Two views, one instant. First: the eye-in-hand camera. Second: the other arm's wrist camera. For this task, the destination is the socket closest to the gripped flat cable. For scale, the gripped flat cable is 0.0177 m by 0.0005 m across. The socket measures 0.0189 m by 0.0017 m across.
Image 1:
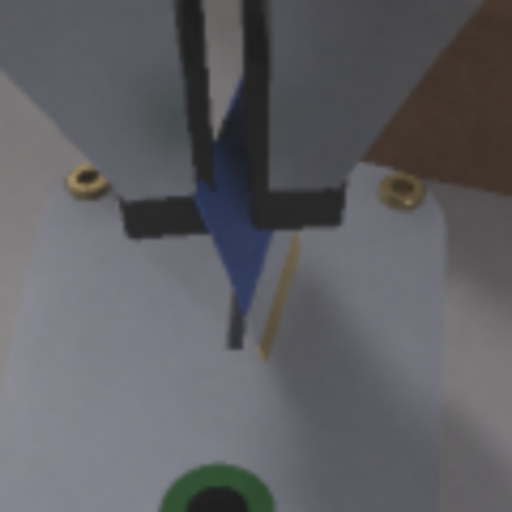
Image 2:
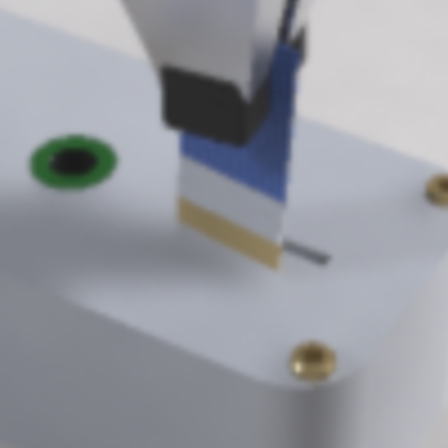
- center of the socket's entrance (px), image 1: [242, 286]
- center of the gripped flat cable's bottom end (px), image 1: [282, 303]
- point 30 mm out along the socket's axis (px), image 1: [233, 111]
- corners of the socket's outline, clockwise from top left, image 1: [241, 228], [256, 229], [242, 348], [227, 348]
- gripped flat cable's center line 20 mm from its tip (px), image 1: [245, 196]
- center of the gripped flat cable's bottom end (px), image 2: [226, 245]
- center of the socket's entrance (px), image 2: [265, 236]
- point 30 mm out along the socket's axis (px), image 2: [264, 45]
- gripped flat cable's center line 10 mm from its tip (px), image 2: [231, 178]
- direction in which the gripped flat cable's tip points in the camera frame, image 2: [-0.11, 0.76, 0.64]
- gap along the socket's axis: 0.9 mm
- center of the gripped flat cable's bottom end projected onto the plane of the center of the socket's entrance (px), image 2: [227, 250]
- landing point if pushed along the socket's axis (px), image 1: [282, 307]

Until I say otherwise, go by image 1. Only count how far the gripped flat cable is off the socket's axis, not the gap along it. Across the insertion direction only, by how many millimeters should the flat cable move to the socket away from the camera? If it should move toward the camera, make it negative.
+3.5 mm

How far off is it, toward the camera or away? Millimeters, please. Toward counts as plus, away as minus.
+3.5 mm

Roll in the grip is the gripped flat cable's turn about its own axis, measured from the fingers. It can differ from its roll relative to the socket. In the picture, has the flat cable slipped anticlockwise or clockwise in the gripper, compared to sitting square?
clockwise

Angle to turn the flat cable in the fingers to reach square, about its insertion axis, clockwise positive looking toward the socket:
-17°

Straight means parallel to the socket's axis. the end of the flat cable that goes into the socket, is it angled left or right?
right

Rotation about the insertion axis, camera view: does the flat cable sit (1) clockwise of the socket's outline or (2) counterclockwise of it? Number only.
1

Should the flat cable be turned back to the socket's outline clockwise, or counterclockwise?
counterclockwise

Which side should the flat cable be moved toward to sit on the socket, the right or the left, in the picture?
left

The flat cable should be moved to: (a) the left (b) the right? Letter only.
a
